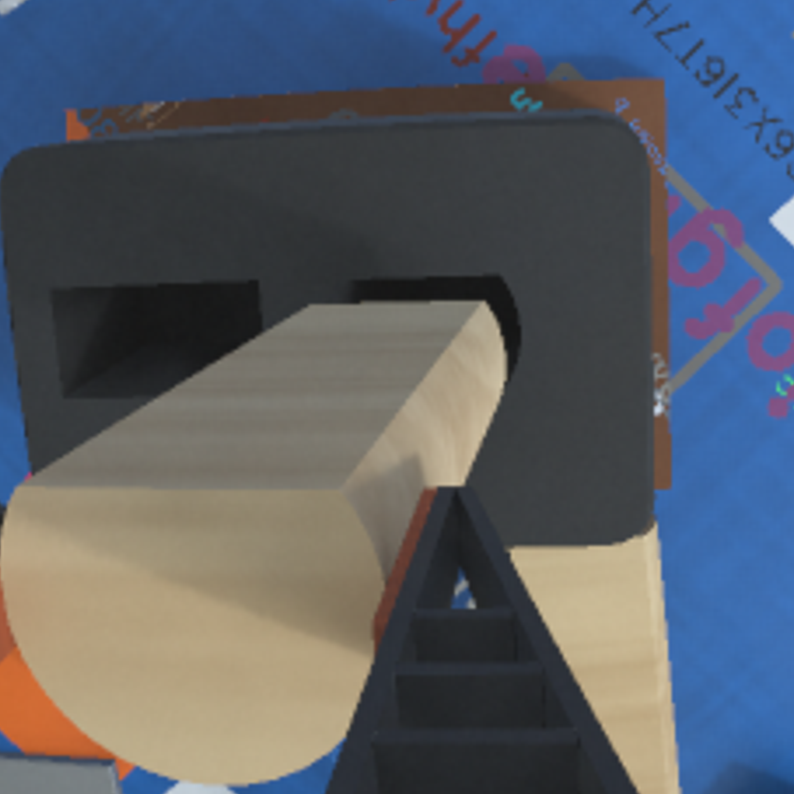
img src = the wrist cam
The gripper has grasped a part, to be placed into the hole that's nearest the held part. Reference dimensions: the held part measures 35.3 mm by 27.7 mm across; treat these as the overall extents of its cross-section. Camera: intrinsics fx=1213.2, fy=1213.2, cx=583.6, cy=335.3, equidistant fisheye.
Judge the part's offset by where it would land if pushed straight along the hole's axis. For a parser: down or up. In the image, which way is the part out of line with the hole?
down
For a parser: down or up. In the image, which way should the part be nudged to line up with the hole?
up
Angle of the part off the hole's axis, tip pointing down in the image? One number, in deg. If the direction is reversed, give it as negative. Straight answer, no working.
2
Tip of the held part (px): [399, 363]
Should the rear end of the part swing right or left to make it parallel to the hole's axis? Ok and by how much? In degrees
Right, 1°
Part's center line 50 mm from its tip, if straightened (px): [339, 456]
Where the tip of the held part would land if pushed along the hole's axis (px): [413, 341]
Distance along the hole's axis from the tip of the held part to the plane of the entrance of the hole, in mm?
Can't tell exactly when looking along the axis: roughly 7 to 30 mm. A side view would help.
